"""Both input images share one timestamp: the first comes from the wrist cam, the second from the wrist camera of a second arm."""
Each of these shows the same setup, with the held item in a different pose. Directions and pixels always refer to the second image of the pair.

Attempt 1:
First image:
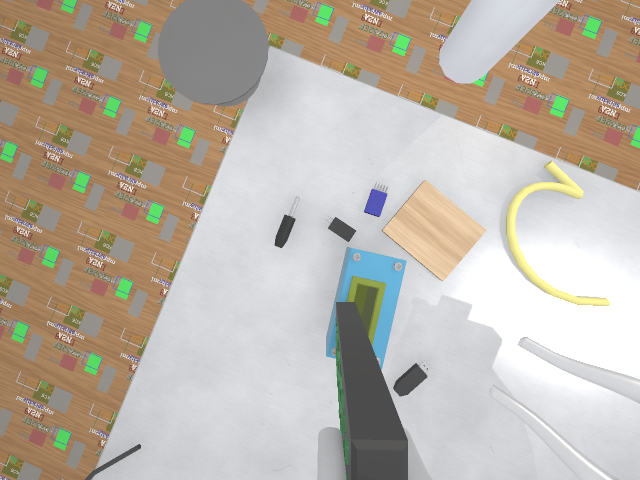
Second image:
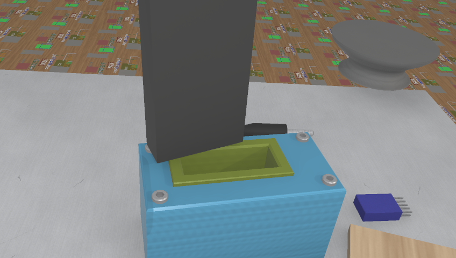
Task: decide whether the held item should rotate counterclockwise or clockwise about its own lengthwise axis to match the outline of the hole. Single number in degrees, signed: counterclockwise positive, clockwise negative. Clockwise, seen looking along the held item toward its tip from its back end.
-13

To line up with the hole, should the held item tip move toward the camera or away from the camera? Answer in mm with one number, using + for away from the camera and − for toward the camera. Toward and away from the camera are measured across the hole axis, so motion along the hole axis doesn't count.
-5.4

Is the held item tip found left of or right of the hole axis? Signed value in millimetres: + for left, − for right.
14.4
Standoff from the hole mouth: 1.1 mm

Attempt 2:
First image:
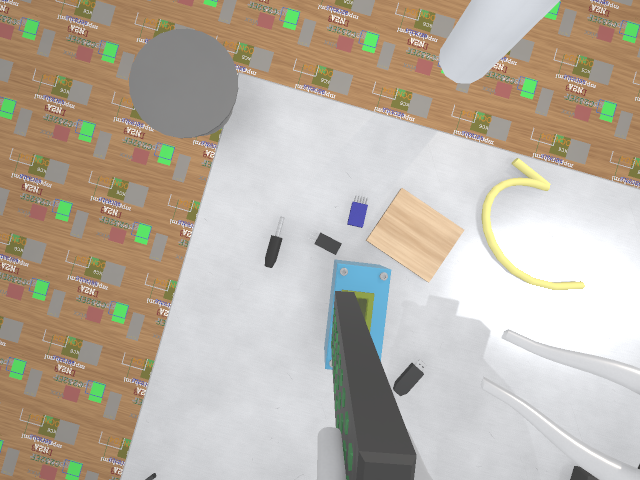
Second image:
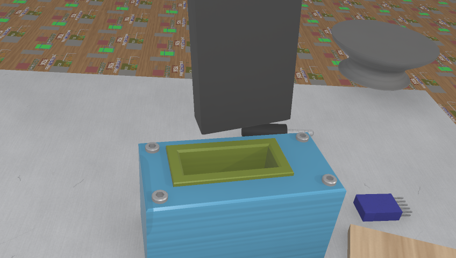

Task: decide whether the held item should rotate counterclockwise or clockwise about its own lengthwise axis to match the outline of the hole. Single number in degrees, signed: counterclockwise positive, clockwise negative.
-3

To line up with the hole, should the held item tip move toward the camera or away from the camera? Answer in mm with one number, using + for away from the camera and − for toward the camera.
-12.5

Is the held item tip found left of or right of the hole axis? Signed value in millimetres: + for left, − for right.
-3.5
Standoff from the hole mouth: 11.4 mm
